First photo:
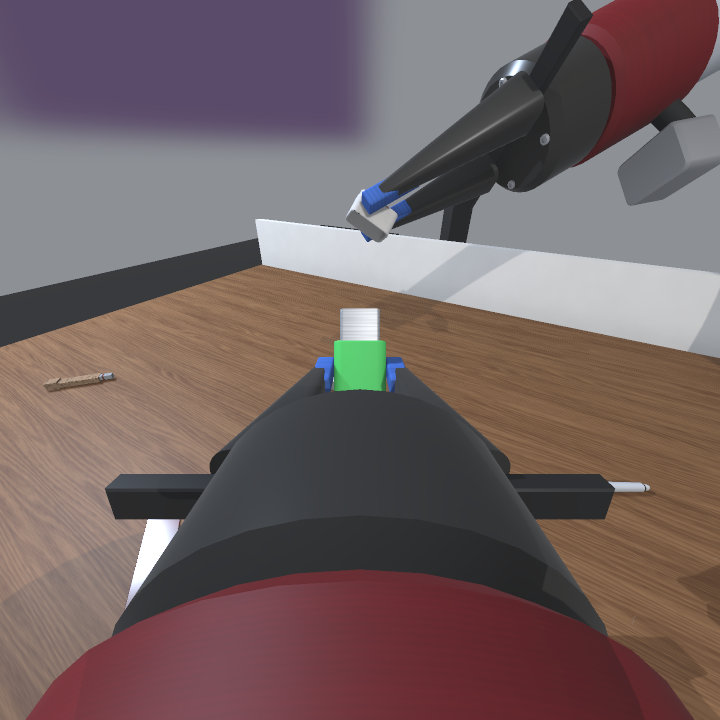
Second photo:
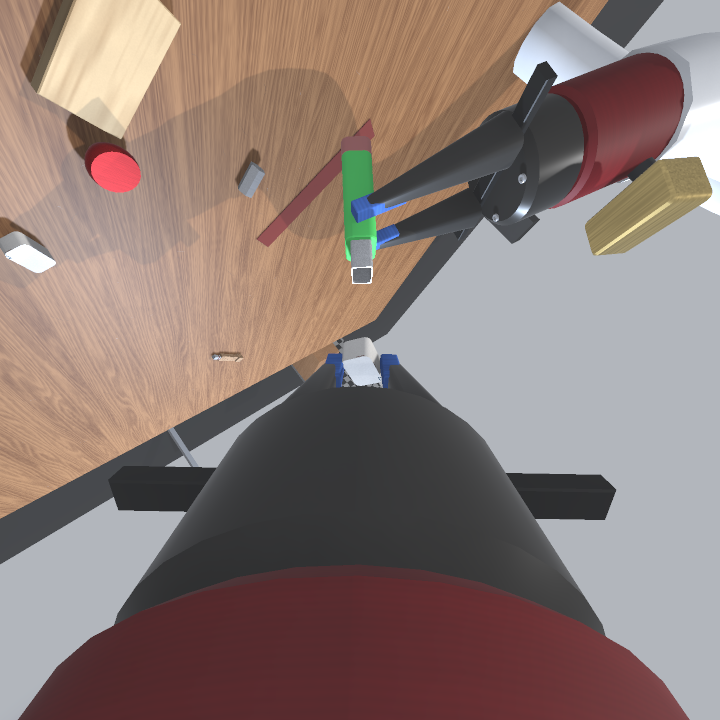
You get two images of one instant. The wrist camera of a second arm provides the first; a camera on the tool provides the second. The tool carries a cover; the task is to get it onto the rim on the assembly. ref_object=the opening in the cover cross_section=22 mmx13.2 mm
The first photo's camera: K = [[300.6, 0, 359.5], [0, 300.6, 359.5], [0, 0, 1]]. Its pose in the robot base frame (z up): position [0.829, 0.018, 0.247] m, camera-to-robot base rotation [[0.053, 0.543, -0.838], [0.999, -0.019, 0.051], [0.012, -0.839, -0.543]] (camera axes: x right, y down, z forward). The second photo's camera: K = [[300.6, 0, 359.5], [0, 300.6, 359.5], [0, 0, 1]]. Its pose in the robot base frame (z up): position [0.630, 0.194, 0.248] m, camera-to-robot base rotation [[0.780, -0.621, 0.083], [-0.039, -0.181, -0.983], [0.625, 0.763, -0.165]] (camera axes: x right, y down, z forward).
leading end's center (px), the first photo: [366, 227]
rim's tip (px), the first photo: [359, 311]
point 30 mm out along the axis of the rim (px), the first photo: [359, 257]
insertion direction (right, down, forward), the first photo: [0.00, 1.00, -0.06]
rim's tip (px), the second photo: [362, 275]
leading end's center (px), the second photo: [362, 352]
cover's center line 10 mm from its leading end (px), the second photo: [362, 367]
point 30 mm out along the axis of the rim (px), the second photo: [364, 323]
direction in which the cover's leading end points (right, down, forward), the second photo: [0.02, -0.79, 0.62]
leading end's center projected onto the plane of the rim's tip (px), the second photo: [358, 273]
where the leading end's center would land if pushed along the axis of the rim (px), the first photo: [366, 311]
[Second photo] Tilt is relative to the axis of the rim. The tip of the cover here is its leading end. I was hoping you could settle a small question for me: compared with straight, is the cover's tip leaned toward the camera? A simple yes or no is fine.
No
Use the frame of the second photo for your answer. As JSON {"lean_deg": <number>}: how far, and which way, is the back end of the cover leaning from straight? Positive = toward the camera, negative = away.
{"lean_deg": 27}
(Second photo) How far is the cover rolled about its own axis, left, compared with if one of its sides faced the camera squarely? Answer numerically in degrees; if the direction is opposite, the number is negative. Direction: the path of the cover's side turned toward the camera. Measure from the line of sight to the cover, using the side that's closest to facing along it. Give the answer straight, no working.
21
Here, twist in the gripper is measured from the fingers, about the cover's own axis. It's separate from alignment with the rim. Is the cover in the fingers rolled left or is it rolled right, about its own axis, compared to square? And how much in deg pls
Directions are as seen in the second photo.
21° left
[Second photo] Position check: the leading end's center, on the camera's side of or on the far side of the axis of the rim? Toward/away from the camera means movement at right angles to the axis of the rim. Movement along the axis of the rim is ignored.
camera's side
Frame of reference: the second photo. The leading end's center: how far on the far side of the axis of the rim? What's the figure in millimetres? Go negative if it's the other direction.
-4
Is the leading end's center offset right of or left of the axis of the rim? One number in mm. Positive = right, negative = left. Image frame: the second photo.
-2
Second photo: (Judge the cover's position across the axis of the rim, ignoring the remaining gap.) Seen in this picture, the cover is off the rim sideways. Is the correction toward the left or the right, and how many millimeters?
Toward the right, 2 mm
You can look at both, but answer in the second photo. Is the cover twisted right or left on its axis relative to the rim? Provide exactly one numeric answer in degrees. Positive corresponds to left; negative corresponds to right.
21
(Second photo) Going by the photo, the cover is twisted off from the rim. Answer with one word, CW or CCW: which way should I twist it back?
CW
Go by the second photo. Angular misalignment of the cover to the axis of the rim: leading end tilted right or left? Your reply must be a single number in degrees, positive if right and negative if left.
3
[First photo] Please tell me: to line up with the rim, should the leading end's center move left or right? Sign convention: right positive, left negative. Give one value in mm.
-4
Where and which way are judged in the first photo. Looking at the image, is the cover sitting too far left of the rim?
No
